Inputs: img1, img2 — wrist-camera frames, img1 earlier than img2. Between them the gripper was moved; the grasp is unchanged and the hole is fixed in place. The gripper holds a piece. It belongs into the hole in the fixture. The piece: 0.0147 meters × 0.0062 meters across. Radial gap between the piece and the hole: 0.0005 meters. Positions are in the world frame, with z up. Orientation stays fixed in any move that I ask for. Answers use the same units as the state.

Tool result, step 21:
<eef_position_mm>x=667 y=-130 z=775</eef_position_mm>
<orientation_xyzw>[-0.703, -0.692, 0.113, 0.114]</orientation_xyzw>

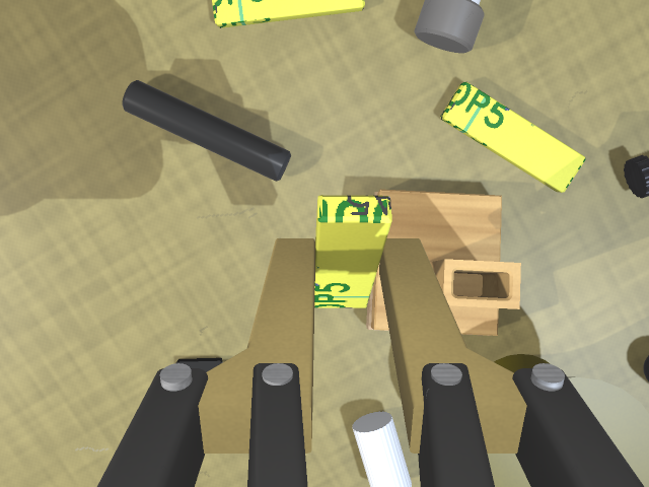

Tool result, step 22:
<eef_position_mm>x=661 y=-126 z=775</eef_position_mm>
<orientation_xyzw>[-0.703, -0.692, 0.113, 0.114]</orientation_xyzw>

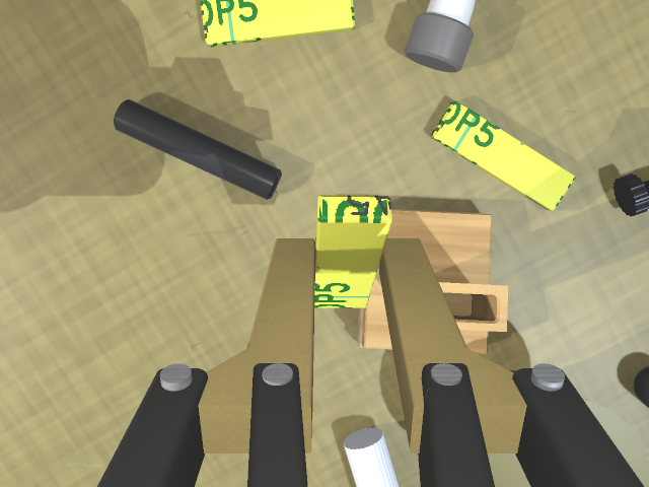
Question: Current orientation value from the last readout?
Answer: [-0.703, -0.692, 0.113, 0.114]
